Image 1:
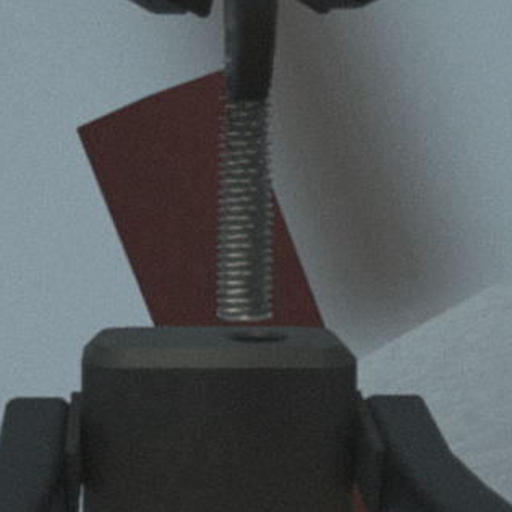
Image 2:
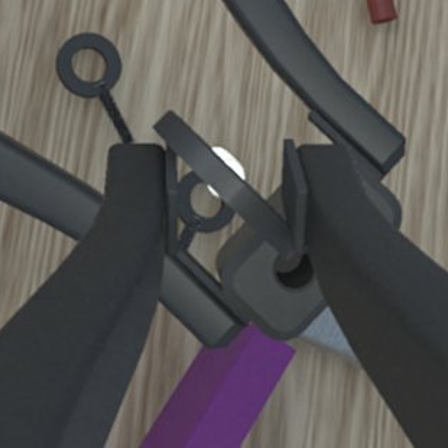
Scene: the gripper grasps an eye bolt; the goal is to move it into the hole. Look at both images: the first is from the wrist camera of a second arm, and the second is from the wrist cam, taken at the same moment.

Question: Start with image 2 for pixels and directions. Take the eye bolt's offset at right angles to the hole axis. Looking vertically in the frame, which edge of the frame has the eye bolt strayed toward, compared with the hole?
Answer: The top edge
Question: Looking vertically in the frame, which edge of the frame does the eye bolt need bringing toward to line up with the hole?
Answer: The bottom edge
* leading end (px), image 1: (244, 317)
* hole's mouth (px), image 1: (257, 336)
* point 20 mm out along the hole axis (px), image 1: (259, 173)
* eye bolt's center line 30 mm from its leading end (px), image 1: (248, 28)
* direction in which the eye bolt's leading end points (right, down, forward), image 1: [-0.01, 0.99, 0.14]
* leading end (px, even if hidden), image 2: (215, 165)
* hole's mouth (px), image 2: (295, 269)
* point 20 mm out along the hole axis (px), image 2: (310, 289)
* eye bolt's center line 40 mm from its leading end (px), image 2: (231, 186)
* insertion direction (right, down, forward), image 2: [-0.09, 0.04, 1.00]
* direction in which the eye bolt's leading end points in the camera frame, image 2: [-0.09, 0.04, 1.00]
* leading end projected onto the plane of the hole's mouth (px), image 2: (213, 162)
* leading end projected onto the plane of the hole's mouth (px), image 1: (243, 376)
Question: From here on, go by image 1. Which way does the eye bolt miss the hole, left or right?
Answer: left
